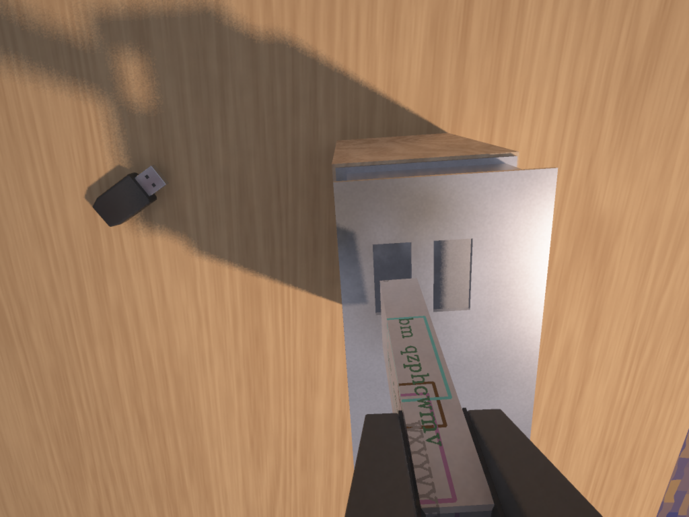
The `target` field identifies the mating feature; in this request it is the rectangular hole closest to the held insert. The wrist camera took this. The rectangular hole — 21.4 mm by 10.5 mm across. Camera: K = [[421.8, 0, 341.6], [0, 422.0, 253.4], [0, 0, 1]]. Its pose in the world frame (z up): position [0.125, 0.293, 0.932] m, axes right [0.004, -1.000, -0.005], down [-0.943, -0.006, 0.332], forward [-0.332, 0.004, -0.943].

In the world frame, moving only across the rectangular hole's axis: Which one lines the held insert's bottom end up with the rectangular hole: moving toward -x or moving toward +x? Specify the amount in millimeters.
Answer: +x, 3.4 mm
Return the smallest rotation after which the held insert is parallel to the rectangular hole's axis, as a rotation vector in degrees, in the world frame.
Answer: [-1, 7, 0]
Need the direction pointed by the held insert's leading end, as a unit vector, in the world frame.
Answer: [0.12, 0.02, -0.99]
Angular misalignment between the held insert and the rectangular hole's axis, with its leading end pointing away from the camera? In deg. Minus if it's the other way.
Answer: -7
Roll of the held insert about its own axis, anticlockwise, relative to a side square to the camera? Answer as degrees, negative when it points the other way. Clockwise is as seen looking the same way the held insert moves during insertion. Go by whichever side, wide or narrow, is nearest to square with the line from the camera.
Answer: -10
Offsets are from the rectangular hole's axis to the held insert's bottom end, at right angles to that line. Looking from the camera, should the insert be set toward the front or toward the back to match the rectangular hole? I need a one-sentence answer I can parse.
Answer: It should be set toward the front.
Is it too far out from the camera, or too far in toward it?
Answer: Too far out from the camera, 3.4 mm.
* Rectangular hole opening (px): [392, 279]
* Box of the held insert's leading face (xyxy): [381, 278, 414, 343]
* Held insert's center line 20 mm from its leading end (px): [411, 366]
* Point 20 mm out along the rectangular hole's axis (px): [402, 313]
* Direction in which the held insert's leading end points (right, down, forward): [-0.01, -0.44, 0.90]
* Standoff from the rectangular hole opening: 13.0 mm
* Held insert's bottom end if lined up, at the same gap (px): [398, 300]
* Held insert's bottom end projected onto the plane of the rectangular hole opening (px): [393, 291]
